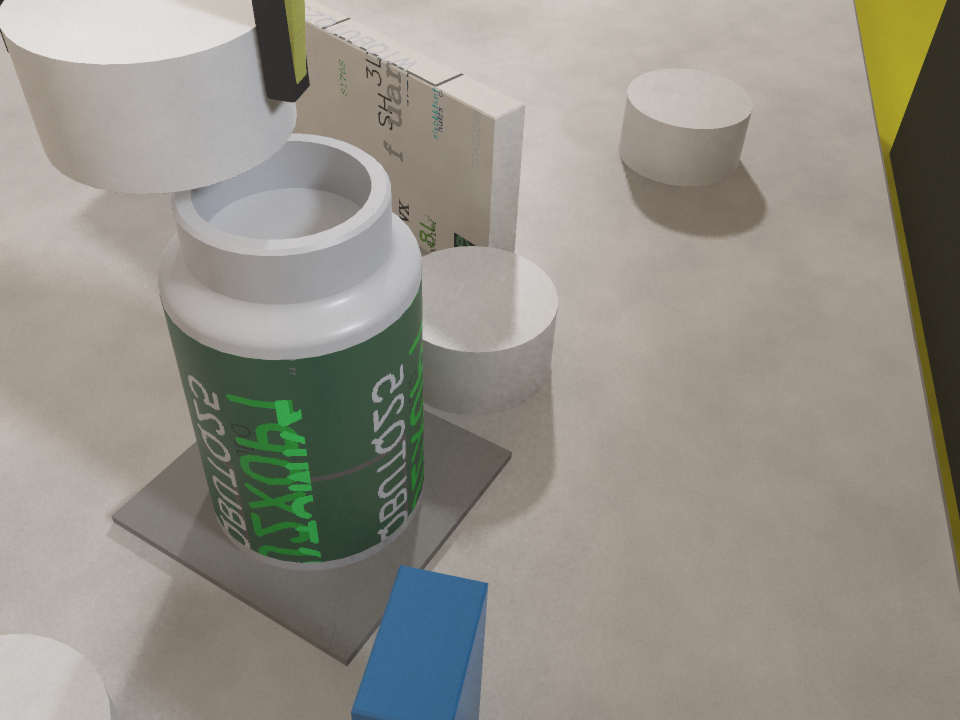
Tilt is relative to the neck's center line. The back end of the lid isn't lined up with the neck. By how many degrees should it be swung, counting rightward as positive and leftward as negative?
+2°

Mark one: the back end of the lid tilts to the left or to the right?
left

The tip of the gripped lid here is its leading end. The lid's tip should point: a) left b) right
a

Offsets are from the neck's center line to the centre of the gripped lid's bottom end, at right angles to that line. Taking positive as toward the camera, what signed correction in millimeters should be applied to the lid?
+14 mm

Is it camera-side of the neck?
No.

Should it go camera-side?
Yes.

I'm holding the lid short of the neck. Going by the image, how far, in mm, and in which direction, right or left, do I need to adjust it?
22 mm, right
